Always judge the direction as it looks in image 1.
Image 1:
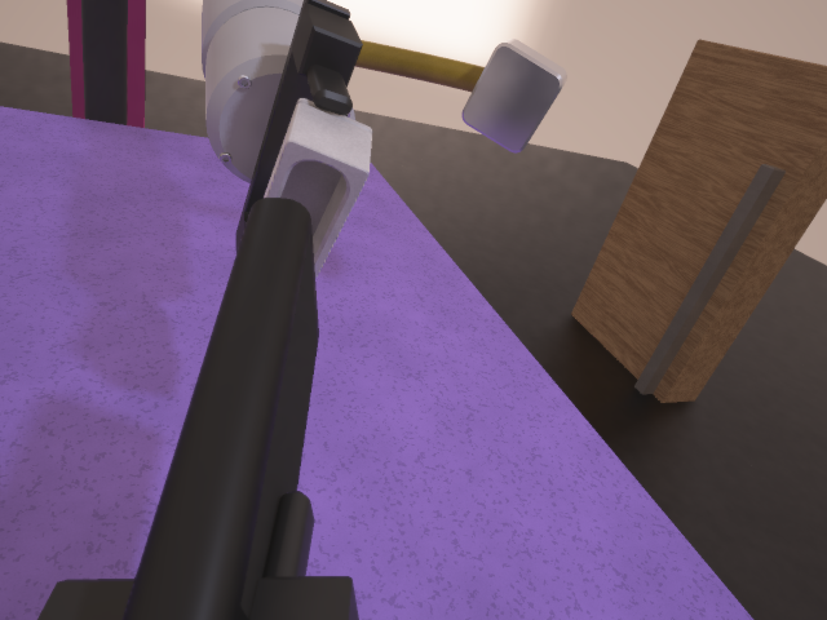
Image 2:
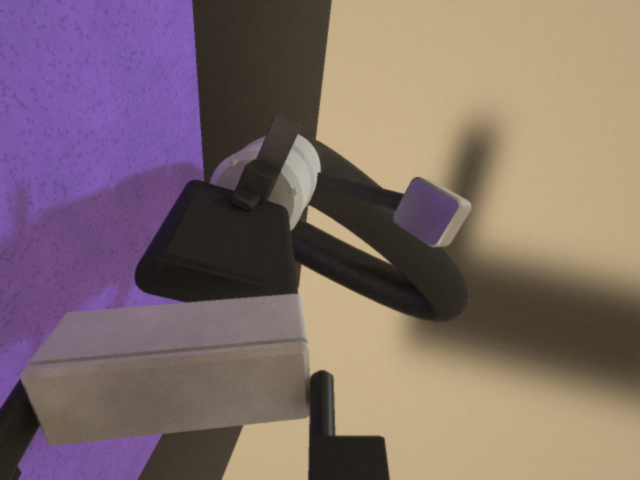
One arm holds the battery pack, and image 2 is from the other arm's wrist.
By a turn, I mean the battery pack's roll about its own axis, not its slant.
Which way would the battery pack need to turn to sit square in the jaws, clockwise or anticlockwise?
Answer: anticlockwise
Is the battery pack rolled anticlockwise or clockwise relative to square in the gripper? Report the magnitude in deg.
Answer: 6° clockwise
